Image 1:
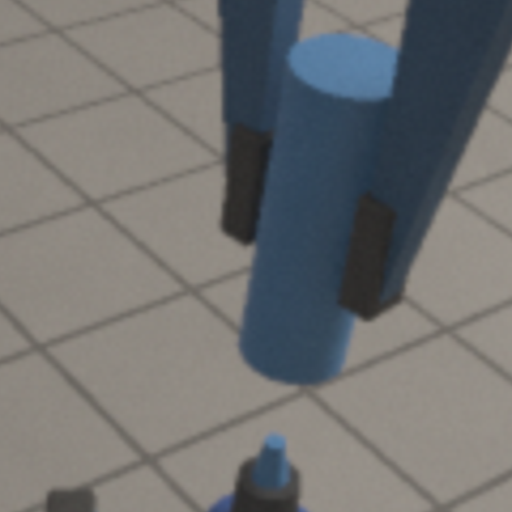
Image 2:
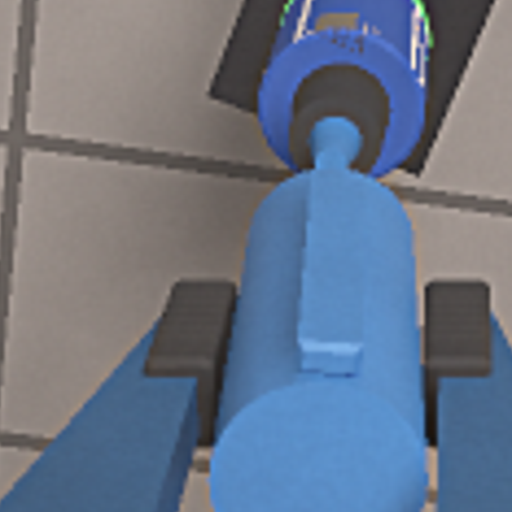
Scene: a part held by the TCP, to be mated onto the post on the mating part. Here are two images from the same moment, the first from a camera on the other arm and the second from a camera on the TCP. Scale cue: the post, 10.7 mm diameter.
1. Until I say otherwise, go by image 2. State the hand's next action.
Swing the part's rear end 2° to the left, pivoting on its leading end. Shift the part 1.4 mm to the left and 1.1 mm toward the viewer. Then guide it straight on.
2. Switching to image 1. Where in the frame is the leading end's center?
(291, 350)
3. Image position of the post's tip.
(275, 440)
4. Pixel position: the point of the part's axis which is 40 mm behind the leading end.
(344, 101)
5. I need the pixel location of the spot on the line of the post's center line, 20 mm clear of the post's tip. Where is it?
(293, 335)
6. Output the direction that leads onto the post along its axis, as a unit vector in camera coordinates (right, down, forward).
[-0.06, 0.78, 0.63]
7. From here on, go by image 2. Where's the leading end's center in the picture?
(330, 244)
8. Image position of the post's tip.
(330, 164)
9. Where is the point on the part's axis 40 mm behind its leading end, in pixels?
(320, 447)
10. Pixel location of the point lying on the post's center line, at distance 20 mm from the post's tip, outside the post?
(317, 236)
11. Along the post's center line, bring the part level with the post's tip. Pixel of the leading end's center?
(342, 177)
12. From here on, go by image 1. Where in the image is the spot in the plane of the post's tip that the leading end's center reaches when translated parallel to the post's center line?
(275, 448)
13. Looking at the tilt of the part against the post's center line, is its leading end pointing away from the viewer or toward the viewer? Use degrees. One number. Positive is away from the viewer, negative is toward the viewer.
2
